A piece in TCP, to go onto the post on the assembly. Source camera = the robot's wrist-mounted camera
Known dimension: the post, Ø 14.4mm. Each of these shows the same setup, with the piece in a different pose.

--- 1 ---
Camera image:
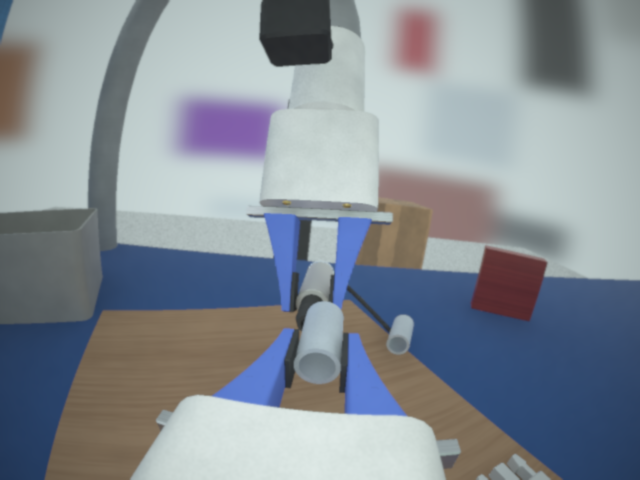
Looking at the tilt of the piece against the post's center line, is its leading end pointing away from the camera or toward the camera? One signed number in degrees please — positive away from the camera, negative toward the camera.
-2
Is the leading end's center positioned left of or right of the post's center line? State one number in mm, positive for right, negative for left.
8.1
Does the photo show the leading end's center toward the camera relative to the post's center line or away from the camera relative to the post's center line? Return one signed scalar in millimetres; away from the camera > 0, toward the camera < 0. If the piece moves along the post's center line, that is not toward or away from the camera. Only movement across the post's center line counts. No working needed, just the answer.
-8.2
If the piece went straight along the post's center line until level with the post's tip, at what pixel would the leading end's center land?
(325,314)

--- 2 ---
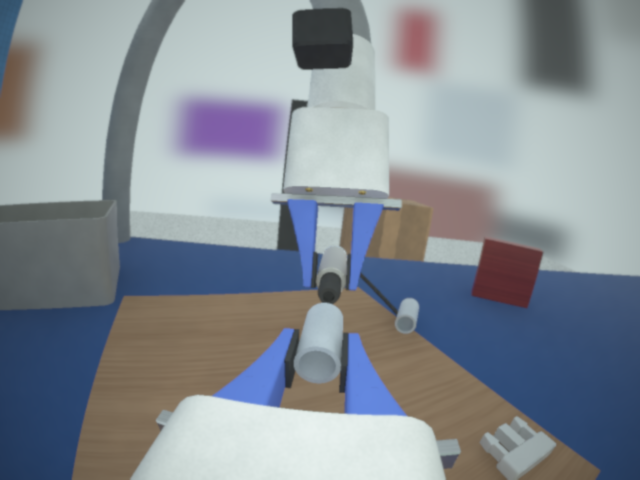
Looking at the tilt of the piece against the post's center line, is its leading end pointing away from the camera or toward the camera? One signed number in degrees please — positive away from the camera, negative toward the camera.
0
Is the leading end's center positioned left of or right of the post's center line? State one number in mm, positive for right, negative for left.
0.0
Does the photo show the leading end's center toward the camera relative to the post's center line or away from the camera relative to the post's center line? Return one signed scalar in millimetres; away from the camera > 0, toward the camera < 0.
0.0
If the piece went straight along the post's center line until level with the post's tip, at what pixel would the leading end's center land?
(328,296)
